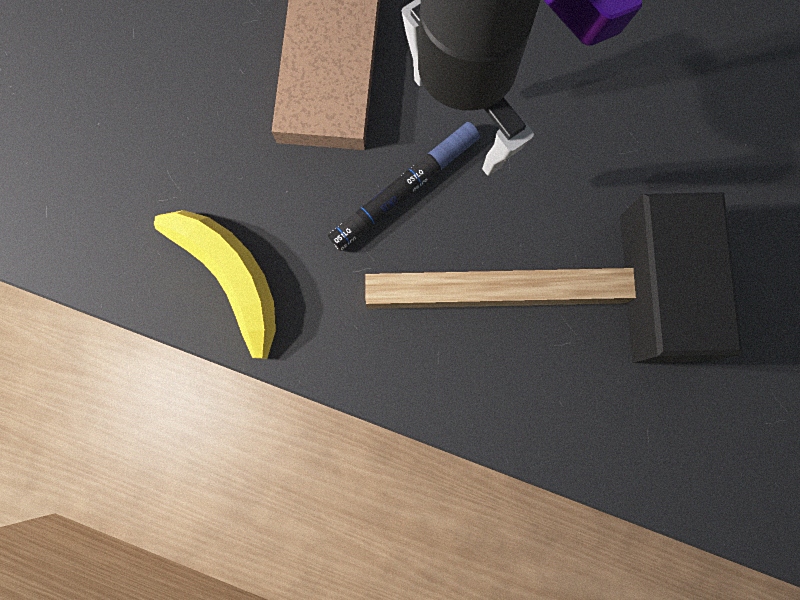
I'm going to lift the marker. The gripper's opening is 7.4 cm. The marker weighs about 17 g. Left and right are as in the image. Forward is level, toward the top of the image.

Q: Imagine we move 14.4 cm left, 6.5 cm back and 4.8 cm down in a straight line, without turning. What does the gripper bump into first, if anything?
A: Nothing
